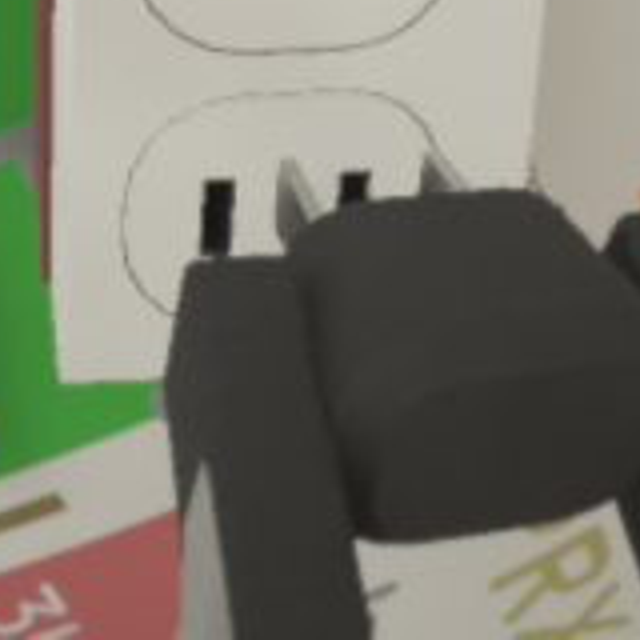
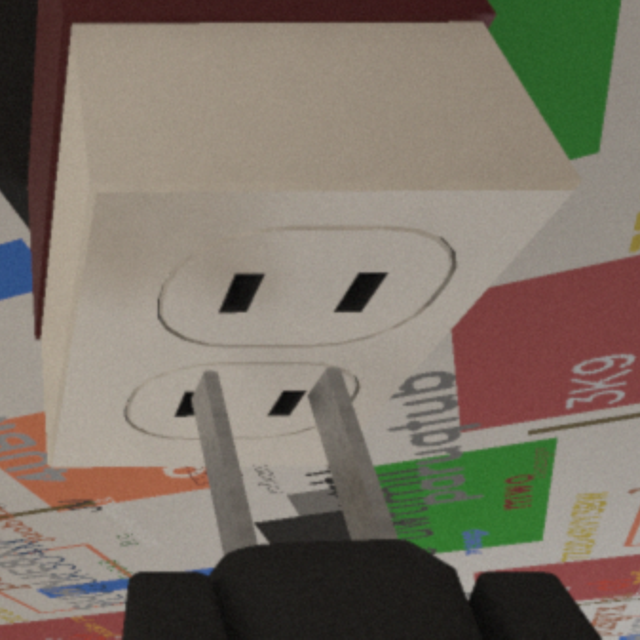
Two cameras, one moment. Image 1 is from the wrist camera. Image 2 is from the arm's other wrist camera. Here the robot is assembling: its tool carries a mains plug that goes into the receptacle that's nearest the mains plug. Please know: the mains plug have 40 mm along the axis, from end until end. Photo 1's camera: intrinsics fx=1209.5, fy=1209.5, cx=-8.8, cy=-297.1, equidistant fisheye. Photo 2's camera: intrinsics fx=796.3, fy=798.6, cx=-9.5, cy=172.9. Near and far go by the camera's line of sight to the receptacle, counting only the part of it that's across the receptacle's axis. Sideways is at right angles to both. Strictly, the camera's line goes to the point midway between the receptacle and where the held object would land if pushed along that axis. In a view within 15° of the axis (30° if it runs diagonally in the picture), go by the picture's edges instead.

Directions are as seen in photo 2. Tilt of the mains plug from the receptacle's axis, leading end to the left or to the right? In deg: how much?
Left, 1 degree
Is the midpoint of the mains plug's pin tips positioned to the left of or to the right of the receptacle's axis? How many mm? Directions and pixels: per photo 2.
Left, 6.0 mm
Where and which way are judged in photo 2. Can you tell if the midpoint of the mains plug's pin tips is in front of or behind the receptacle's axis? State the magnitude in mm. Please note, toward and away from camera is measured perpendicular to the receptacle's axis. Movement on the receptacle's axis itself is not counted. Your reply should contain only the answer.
Behind, 3.7 mm
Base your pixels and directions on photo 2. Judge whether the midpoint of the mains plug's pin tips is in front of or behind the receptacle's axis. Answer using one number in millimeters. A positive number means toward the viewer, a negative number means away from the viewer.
-3.7
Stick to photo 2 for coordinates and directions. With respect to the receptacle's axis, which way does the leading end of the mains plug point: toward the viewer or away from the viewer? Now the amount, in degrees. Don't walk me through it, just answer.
Toward, 1 degree
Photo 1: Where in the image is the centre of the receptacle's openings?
[285, 213]
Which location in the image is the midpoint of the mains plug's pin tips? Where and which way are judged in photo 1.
[355, 186]
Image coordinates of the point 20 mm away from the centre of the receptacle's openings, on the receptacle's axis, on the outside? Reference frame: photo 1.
[341, 320]
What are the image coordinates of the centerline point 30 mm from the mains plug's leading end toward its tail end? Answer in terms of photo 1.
[469, 368]
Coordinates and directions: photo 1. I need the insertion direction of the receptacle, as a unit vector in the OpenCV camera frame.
[0.01, -0.02, 1.00]
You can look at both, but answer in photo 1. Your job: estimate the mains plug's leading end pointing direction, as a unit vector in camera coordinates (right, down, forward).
[0.03, -0.02, 1.00]
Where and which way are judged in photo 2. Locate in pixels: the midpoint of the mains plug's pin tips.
[263, 380]
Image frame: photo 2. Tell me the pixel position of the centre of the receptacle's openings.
[300, 293]
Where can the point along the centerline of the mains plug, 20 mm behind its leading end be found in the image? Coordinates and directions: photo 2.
[319, 588]
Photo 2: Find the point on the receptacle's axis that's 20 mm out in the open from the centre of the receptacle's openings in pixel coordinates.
[357, 484]
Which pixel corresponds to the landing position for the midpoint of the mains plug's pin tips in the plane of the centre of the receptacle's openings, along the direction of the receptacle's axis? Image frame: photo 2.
[248, 320]
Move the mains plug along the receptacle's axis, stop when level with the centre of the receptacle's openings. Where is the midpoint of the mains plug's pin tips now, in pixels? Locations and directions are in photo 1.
[334, 155]
